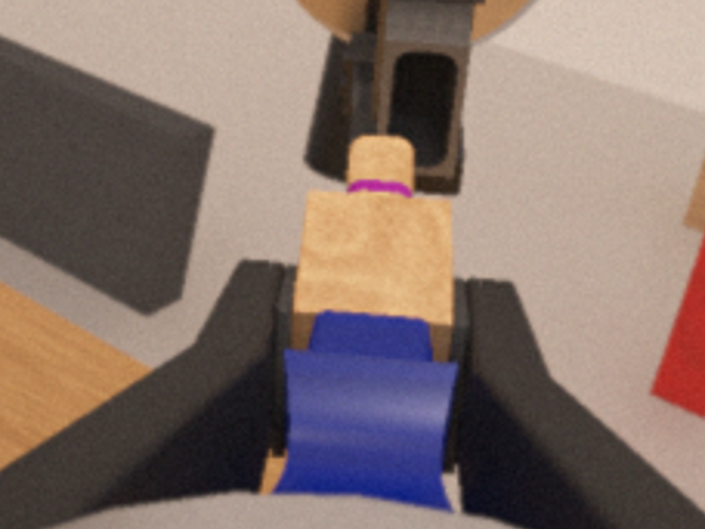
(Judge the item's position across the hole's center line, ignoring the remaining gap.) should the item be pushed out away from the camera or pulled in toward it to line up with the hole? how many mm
pulled in toward the camera, 1.7 mm

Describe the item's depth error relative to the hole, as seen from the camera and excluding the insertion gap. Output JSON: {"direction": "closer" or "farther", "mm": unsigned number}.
{"direction": "farther", "mm": 1.7}

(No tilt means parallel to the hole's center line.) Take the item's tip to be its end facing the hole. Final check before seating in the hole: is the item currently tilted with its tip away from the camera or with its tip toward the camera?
It is tilted with its tip 8° toward the camera.

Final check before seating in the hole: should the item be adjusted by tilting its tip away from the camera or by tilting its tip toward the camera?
It should be adjusted by tilting its tip 8° away from the camera.

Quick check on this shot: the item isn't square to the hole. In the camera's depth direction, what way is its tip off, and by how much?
Toward the camera, 8°

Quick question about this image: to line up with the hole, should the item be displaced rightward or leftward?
It should be displaced rightward.

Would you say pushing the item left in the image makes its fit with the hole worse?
Yes

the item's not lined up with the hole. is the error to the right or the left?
to the left
